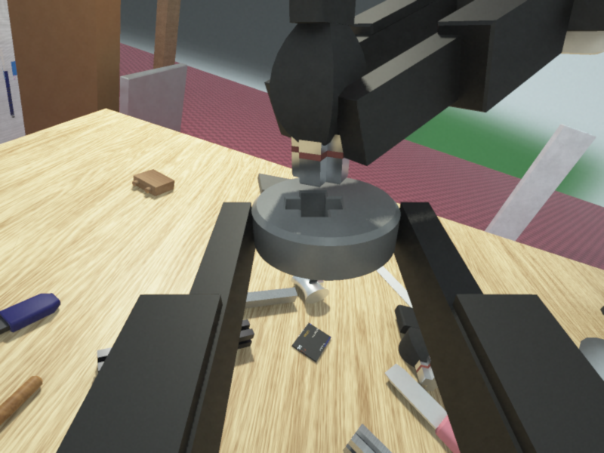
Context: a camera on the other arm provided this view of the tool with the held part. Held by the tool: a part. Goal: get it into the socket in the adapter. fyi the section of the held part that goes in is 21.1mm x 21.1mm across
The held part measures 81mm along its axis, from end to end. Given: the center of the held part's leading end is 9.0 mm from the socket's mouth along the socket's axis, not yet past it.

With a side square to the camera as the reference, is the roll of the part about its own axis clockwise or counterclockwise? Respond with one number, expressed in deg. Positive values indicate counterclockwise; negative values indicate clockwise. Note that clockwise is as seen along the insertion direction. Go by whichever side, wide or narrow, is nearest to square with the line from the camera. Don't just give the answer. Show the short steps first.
Across its leading end, its midline runs from (297, 173) to (343, 181)
Square to the camera, that would run from (295, 176) to (344, 177)
So it's rolled about 22° clockwise
Final answer: -22
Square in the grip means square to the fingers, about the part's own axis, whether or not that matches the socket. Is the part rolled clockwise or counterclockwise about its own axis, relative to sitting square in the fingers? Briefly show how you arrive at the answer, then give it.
Across its leading end, its midline runs from (297, 173) to (343, 181)
Square in the fingers, that would run from (304, 170) to (336, 184)
So it's rolled about 27° counterclockwise
Final answer: Counterclockwise
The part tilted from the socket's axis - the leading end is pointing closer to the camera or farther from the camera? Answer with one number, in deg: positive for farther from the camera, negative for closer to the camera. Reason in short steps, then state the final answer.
If it were straight, the part would be seen about 68° from end-on
It's seen about 69° from end-on
Its rear end leans 69 - 68 = 1° farther from the camera, so its leading end points closer to the camera
Final answer: -1
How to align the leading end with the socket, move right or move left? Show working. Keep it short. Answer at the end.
Leading end at (319, 177), socket at (313, 202)
Gap along the axis ≈ 9.0 mm
Pushed straight in, it lands at (319, 197)
Its miss has a component of 5.4 px right
Scale that way ≈ 2.41 px/mm
Offset = 5.4 / 2.41 = 2.2 mm
Final answer: Left
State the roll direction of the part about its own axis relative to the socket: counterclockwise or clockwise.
Clockwise
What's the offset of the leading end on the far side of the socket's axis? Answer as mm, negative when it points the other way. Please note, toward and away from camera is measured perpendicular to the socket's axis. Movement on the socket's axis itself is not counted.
5.4
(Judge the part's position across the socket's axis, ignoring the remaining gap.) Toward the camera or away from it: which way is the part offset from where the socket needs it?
Away
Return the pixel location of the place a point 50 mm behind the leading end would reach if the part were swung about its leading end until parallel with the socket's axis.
(323, 36)
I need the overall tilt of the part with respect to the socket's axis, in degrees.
1°
